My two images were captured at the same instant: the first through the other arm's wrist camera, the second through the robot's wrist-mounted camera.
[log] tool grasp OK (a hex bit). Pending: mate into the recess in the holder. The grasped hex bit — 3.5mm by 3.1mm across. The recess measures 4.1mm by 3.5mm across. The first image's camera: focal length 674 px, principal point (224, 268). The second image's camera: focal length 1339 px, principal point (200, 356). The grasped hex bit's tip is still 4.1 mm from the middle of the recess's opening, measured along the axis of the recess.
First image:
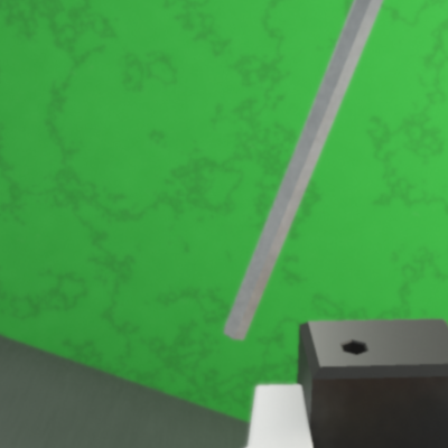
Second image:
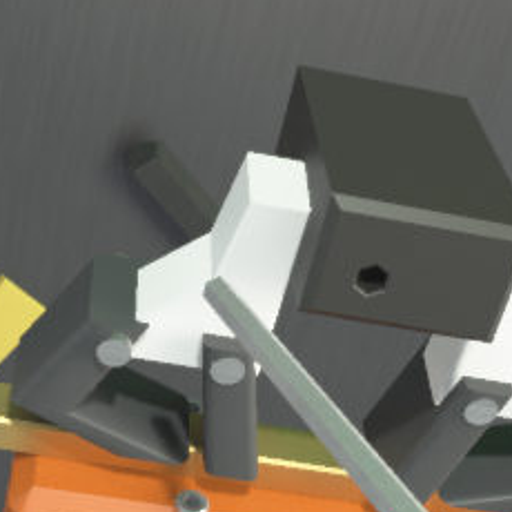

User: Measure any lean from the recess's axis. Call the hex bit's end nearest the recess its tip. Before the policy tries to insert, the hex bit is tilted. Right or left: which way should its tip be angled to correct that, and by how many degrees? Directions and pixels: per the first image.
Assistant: Right, 20 degrees

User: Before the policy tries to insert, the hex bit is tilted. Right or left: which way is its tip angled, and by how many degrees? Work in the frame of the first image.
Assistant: Left, 20 degrees

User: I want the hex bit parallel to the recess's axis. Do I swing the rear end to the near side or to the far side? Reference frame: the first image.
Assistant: near side

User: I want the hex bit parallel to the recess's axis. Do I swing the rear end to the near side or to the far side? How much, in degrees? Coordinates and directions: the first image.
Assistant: 7° to the near side

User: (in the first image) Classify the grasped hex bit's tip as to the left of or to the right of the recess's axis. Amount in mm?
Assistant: 18.2 mm left

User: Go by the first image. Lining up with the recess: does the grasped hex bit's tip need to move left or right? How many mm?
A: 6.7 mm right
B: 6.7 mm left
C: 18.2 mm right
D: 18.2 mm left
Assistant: C

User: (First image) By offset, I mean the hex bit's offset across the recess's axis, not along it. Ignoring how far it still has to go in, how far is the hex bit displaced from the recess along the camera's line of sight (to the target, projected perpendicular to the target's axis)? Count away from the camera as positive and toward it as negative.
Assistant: -4.8 mm

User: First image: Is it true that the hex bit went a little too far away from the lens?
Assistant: No

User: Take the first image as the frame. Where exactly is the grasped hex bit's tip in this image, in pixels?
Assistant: (233, 334)

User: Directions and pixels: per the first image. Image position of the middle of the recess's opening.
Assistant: (354, 347)

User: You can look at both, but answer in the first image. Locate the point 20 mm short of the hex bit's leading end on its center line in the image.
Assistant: (282, 211)

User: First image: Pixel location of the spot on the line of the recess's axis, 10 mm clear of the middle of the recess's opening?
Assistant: (358, 289)

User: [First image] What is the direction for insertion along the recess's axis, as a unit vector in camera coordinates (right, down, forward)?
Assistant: [0.01, 0.91, 0.42]

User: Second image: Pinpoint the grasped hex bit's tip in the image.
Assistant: (215, 288)

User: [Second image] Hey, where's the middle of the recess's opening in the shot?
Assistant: (371, 280)

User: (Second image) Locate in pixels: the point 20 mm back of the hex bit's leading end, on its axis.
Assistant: (291, 379)

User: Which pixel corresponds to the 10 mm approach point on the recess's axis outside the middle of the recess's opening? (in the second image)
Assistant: (384, 324)

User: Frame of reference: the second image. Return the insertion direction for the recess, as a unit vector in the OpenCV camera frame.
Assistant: [-0.03, -0.54, 0.84]

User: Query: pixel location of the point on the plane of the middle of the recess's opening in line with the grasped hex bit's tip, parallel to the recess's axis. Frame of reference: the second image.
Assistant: (213, 271)

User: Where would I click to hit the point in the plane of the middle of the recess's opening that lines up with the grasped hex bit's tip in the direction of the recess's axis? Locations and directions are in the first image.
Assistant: (233, 358)
